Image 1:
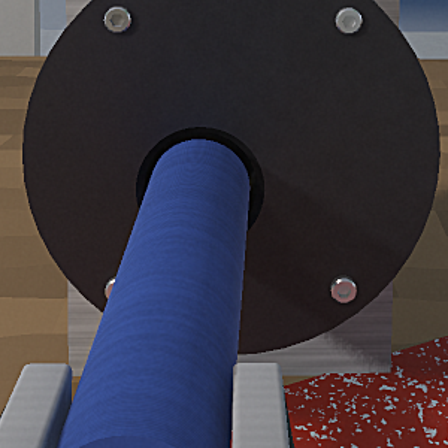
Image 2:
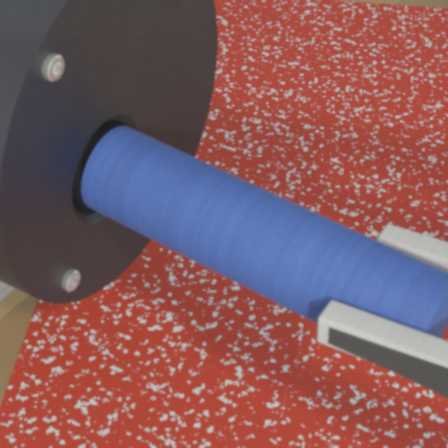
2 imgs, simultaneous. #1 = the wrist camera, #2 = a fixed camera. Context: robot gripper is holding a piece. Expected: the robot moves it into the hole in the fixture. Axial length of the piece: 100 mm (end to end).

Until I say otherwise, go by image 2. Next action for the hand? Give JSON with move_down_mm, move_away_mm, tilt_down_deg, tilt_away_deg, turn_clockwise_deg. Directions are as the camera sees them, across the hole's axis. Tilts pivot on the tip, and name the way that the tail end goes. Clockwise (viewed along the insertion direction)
{"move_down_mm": 0.8, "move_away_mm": 0.7, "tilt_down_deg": -4, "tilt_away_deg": 1, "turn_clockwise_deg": 0}
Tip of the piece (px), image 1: (200, 187)
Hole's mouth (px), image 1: (200, 189)
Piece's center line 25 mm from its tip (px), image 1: (189, 237)
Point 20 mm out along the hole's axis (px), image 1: (196, 225)
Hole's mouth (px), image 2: (107, 169)
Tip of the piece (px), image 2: (109, 167)
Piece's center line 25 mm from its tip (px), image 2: (182, 202)
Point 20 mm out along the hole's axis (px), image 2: (166, 193)
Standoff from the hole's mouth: 0.10 cm
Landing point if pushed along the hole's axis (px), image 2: (106, 166)
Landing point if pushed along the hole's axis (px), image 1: (200, 185)
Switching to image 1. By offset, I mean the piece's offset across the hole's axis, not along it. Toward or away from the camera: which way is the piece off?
Toward the camera
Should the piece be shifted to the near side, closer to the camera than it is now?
No
